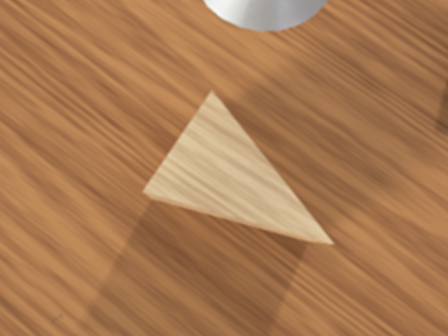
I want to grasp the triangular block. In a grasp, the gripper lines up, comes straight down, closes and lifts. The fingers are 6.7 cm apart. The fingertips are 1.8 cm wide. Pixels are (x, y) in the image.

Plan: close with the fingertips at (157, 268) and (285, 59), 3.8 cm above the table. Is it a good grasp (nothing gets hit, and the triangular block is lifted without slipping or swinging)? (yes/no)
no
